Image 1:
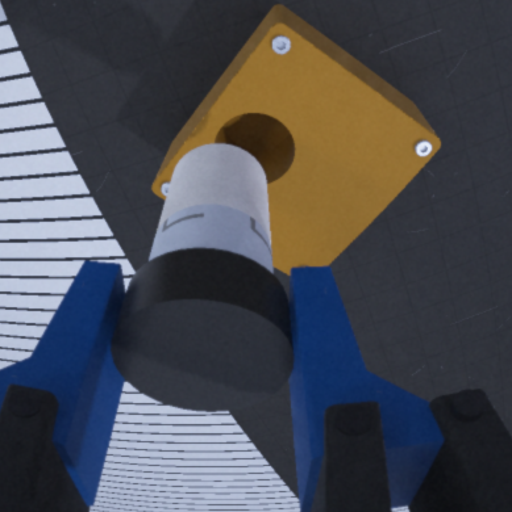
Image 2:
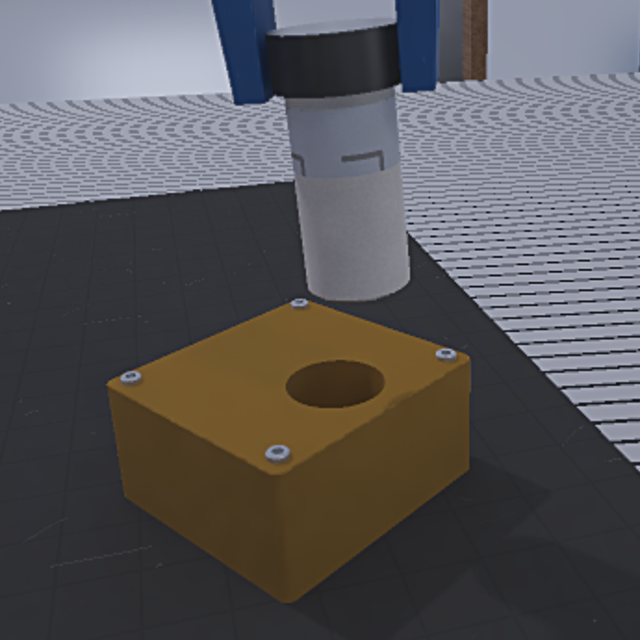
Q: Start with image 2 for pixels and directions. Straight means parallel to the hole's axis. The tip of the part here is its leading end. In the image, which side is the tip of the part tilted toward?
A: Right
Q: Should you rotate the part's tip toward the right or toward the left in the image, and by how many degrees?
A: Toward the left, 3°
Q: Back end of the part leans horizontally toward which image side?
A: Left
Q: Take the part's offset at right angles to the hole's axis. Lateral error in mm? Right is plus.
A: 7.3 mm
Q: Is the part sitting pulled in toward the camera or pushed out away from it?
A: Pulled in toward the camera, 5.2 mm.
